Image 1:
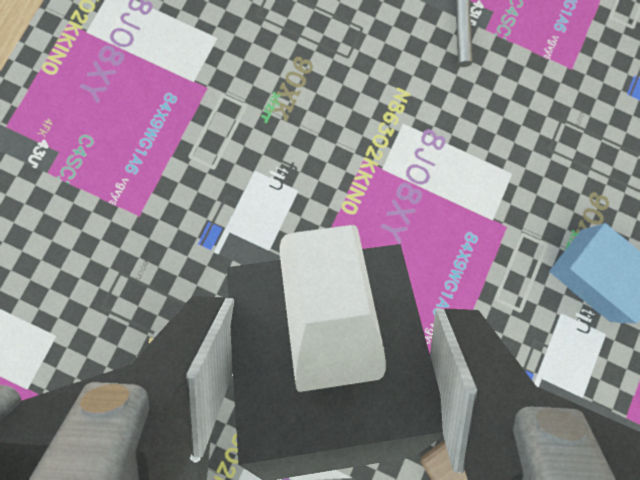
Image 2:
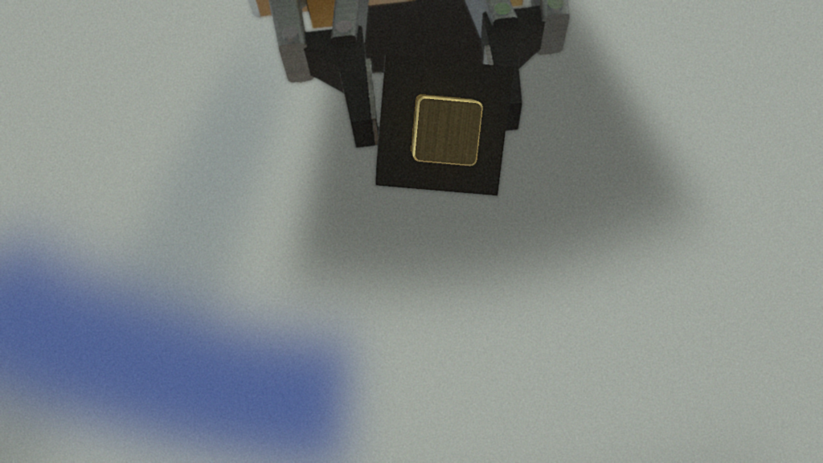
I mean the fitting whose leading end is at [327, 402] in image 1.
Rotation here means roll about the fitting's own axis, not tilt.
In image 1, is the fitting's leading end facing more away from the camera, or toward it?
away

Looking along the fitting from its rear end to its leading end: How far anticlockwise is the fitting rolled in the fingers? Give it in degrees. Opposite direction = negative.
12

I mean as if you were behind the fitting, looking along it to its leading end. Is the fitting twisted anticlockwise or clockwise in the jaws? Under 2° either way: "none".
anticlockwise

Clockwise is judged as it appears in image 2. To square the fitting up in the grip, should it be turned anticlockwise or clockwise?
anticlockwise

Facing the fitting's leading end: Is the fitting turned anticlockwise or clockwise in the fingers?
clockwise
